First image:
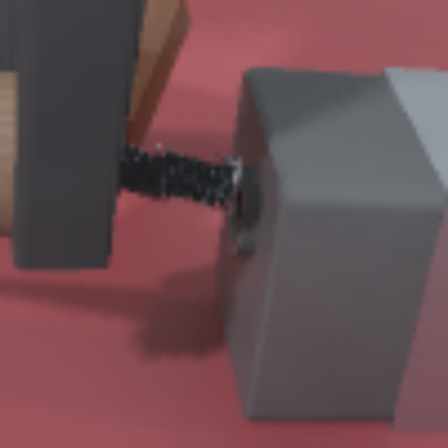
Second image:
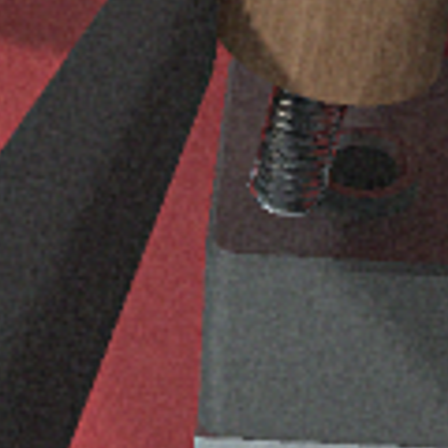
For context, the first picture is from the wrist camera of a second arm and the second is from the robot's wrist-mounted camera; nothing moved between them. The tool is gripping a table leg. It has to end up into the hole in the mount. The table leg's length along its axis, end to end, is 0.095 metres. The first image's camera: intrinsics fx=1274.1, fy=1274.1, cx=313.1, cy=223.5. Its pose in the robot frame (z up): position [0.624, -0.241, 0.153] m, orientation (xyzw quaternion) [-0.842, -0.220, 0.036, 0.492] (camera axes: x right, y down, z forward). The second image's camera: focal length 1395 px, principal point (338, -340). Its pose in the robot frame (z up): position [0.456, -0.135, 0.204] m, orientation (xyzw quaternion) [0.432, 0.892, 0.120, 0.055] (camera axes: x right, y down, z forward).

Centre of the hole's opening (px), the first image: (234, 211)
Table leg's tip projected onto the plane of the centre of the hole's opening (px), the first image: (251, 186)
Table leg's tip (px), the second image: (285, 193)
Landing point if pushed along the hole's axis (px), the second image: (283, 210)
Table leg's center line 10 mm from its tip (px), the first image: (177, 177)
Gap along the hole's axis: 3 mm
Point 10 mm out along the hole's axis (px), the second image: (367, 97)
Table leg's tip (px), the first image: (236, 185)
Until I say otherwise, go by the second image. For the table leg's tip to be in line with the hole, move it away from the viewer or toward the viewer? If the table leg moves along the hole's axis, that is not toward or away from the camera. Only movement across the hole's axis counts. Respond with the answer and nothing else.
Away
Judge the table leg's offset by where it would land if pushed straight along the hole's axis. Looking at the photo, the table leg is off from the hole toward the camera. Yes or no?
Yes
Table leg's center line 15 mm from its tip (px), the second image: (310, 94)
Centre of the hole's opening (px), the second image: (362, 160)
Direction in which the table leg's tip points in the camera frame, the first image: [0.99, 0.13, 0.10]
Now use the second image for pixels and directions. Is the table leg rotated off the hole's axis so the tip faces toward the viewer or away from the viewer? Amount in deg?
0 deg
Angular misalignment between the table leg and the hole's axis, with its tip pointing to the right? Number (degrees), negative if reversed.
-10
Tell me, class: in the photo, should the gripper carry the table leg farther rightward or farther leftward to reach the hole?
It should carry it farther rightward.
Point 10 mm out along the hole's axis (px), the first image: (179, 209)
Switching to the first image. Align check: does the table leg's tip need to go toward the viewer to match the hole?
No
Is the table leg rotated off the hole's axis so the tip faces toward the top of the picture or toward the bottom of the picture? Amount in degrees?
Down, 5 deg
